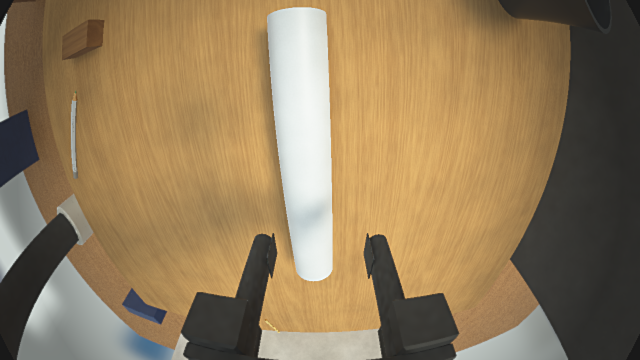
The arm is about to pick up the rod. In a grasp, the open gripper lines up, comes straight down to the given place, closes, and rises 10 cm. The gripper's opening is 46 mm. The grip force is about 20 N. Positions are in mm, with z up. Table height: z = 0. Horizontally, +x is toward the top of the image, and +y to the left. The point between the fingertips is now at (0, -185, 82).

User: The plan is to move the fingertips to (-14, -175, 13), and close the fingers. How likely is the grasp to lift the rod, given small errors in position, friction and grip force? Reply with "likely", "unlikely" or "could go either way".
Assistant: likely
